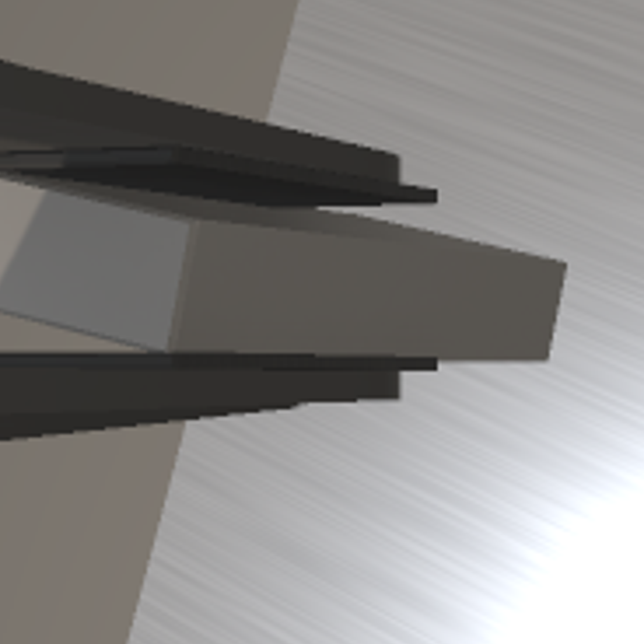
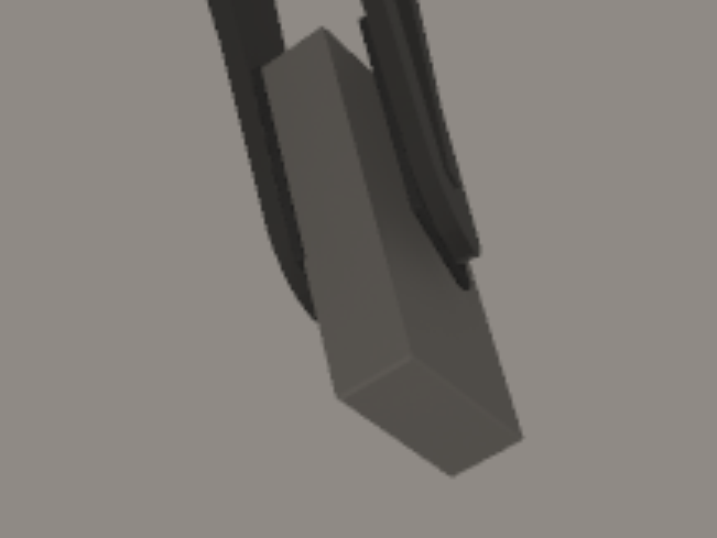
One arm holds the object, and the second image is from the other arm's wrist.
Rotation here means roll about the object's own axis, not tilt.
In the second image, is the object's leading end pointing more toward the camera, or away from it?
Toward
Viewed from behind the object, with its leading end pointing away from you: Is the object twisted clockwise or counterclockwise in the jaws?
Clockwise
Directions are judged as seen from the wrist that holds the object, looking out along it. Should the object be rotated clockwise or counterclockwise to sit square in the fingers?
Counterclockwise
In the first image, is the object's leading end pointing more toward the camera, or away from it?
Away
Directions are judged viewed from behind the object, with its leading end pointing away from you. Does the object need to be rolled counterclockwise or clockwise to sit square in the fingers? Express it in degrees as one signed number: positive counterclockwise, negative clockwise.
13
